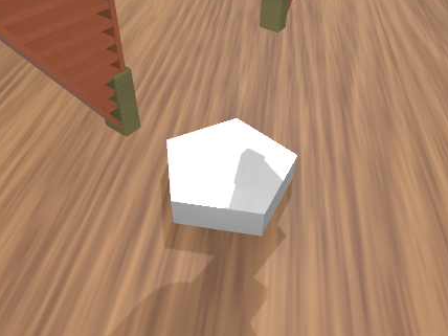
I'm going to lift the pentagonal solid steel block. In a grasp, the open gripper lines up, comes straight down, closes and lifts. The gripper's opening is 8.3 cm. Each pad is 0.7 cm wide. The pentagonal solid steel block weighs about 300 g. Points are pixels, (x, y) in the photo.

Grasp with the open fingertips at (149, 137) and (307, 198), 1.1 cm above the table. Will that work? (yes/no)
yes
